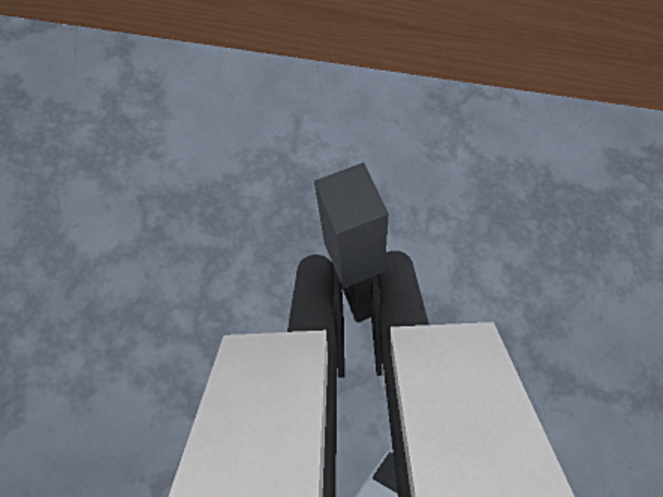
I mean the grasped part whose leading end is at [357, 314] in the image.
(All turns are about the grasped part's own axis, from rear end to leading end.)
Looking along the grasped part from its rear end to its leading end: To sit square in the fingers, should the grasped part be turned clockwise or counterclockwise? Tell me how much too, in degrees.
clockwise, 20°
